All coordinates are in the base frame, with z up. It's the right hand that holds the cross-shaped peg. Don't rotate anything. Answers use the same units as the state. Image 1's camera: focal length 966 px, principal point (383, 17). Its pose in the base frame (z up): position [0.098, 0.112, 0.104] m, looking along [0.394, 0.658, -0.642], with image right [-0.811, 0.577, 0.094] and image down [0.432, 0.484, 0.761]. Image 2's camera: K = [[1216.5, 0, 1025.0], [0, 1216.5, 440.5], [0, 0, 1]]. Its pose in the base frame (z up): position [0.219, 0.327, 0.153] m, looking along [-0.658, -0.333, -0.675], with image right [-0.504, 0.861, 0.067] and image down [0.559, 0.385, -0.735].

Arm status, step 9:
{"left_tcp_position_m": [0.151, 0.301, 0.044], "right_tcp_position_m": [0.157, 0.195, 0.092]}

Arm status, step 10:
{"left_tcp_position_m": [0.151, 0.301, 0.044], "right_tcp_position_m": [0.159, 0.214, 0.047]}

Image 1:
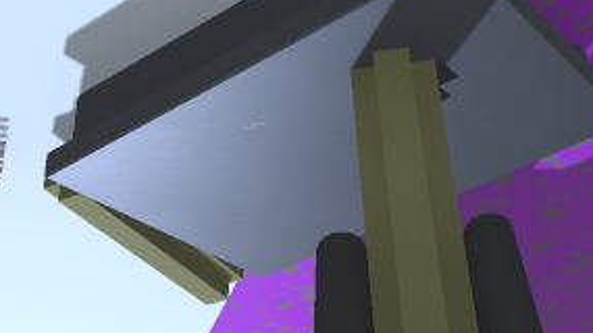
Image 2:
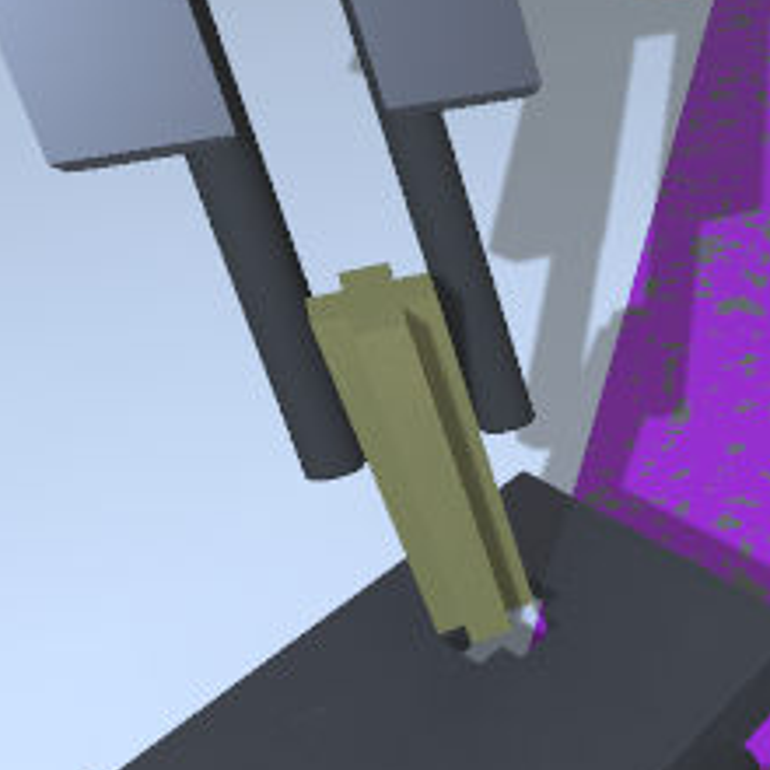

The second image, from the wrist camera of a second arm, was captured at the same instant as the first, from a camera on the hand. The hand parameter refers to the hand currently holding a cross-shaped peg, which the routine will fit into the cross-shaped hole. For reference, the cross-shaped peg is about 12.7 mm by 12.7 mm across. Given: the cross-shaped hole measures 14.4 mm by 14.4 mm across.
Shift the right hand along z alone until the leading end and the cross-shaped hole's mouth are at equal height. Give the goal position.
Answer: [0.159, 0.214, 0.047]
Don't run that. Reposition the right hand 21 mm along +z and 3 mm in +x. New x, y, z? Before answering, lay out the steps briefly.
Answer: Now at [0.159, 0.214, 0.047]
Move by [0.003, 0.000, 0.021]
x: 0.159 + 0.003 = 0.162
y: 0.214 + 0.000 = 0.214
z: 0.047 + 0.021 = 0.068
So: [0.162, 0.214, 0.068]
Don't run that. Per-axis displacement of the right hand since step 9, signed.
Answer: [0.002, 0.019, -0.045]
